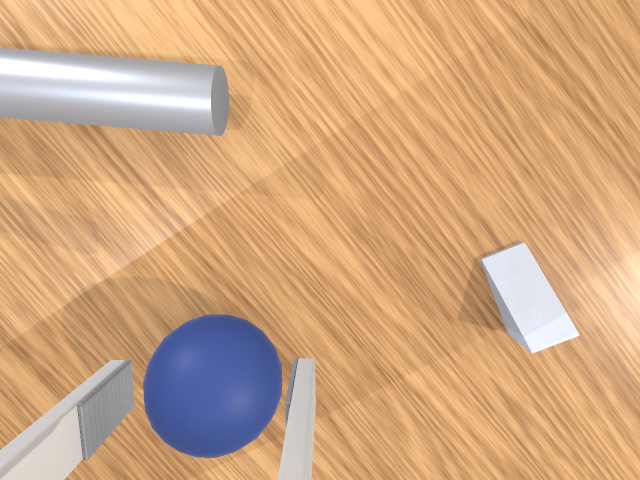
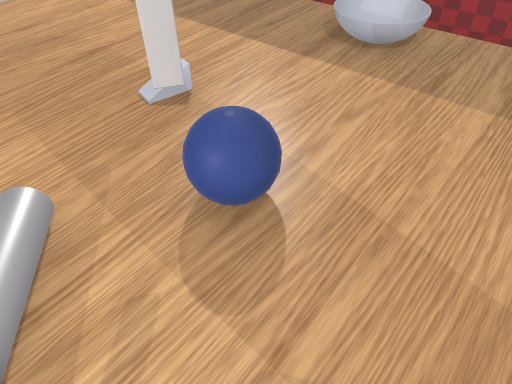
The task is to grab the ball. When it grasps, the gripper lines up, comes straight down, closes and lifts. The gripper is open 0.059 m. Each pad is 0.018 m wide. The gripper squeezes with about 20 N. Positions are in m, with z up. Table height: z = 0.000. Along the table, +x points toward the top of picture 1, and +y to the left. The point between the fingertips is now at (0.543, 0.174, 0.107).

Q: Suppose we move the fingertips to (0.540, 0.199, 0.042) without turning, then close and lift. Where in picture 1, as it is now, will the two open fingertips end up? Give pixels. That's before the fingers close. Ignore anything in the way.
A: (147, 325) and (258, 324)

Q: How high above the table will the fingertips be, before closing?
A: 0.042 m

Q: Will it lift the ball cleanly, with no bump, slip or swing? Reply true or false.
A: false

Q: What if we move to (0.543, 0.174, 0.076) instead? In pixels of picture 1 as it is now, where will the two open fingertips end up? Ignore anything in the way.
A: (167, 347) and (300, 346)
